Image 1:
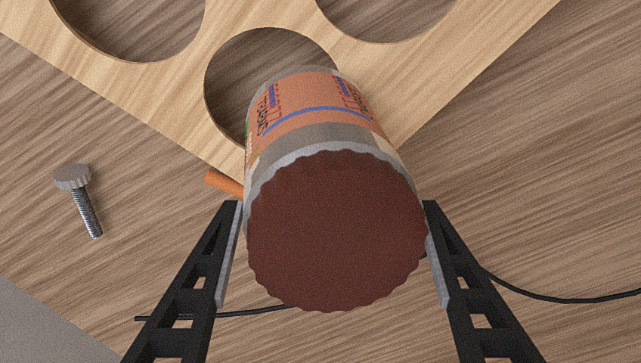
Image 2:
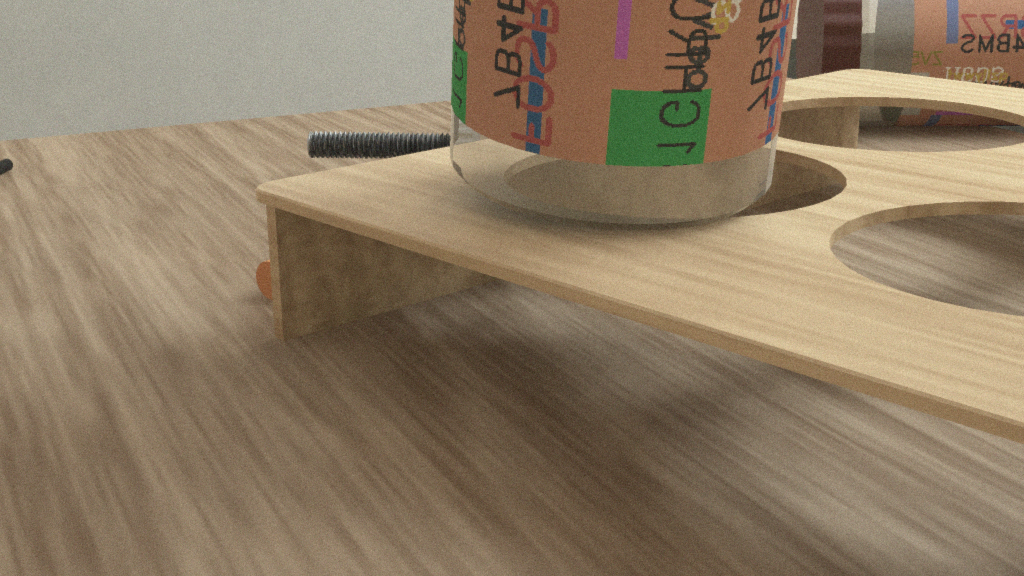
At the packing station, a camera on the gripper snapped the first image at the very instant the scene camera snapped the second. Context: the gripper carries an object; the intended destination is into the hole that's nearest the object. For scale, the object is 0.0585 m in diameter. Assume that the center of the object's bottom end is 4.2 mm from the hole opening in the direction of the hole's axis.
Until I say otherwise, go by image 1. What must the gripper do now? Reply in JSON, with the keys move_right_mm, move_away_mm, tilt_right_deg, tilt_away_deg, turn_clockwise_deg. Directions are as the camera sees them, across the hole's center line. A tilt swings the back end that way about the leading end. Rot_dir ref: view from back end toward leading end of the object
{"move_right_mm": -17.5, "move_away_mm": -9.0, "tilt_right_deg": -7, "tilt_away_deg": 5, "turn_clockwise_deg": 0}
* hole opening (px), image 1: [274, 97]
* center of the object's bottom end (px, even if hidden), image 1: [308, 124]
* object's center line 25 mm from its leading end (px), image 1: [314, 147]
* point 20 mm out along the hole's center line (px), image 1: [270, 117]
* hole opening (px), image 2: [673, 174]
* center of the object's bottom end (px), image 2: [609, 171]
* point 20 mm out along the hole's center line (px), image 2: [676, 71]
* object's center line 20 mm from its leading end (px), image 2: [618, 64]
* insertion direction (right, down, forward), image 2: [0.01, 0.95, 0.31]
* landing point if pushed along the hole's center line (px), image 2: [609, 193]
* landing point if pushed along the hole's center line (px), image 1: [308, 119]
